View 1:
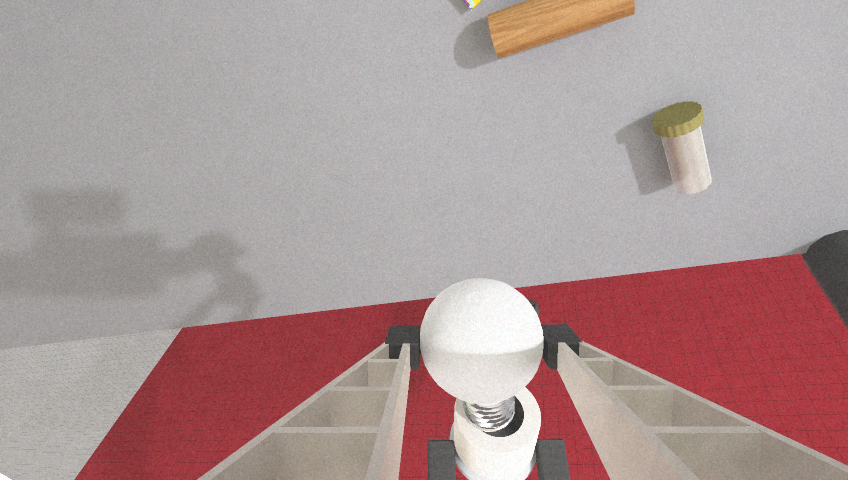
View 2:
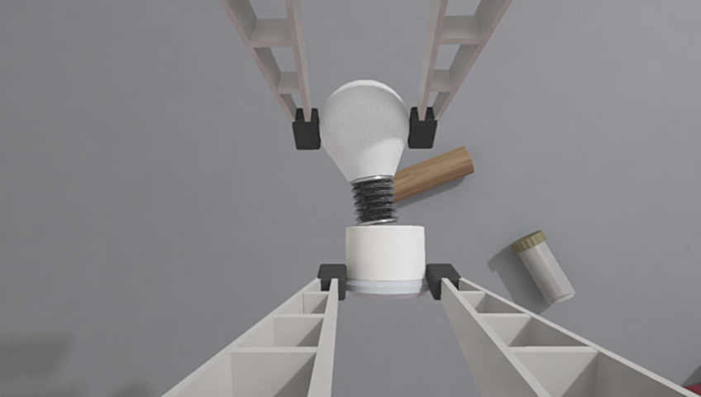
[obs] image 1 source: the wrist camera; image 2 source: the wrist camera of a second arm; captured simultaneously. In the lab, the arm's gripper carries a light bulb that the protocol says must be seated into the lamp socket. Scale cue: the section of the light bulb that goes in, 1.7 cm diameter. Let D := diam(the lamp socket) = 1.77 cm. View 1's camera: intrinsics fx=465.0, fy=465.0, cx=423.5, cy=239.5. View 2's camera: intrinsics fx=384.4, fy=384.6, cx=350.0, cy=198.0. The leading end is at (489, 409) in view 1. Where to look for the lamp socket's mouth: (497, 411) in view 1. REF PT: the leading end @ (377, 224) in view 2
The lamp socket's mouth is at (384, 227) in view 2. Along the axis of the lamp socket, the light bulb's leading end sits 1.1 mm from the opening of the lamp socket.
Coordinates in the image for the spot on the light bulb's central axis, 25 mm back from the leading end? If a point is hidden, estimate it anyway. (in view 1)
(484, 365)

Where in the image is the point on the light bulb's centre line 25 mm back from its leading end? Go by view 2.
(368, 159)

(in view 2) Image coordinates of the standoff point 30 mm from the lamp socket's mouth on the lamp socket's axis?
(383, 148)

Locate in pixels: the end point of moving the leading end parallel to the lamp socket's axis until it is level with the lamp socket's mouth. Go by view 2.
(377, 227)

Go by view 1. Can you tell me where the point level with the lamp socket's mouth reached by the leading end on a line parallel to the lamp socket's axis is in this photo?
(489, 410)

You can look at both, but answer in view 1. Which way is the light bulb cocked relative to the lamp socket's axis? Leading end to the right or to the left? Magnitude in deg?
7.0° right

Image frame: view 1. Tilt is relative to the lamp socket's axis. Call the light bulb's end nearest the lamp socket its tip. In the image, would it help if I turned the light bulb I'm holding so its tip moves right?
No

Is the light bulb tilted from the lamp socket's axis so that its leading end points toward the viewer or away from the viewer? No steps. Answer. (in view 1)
away

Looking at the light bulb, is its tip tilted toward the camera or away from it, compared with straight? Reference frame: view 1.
away

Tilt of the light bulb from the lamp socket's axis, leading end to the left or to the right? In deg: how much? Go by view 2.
7.2° right

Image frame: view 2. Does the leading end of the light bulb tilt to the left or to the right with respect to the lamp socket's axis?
right
